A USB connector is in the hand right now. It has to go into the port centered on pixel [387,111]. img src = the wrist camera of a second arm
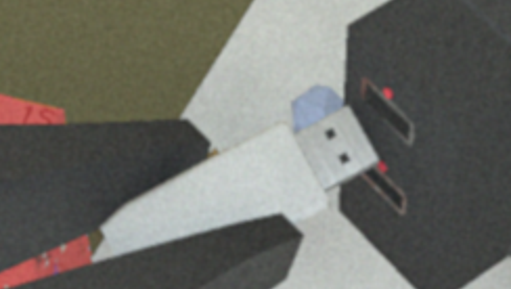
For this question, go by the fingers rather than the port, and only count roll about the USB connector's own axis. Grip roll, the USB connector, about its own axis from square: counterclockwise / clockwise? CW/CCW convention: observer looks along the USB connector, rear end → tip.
Clockwise
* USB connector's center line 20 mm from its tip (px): [270, 184]
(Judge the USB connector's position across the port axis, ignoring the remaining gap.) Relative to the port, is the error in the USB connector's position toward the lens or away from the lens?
Away from the lens
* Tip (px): [364, 134]
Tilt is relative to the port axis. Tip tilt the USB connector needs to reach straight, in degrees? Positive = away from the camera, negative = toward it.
+18°
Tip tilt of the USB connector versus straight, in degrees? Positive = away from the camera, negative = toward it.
-18°
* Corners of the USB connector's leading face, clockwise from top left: [348, 103], [379, 159], [379, 163], [348, 109]
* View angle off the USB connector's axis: 84°
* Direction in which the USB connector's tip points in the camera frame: [0.88, -0.48, 0.03]
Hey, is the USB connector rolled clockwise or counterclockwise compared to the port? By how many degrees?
Clockwise, 22°
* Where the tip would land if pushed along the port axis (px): [372, 128]
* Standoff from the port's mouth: 2.0 mm
